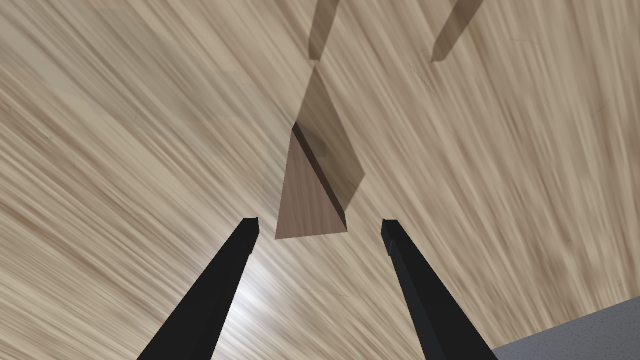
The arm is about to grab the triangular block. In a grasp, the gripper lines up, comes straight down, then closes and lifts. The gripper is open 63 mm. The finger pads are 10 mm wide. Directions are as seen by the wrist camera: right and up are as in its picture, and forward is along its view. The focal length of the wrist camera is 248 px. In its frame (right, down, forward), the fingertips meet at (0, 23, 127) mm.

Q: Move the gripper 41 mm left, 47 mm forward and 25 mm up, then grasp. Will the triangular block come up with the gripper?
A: No.

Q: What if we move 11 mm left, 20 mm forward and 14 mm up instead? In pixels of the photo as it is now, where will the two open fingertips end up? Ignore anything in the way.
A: (247, 194) and (353, 195)

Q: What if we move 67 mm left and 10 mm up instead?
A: (127, 204) and (250, 206)
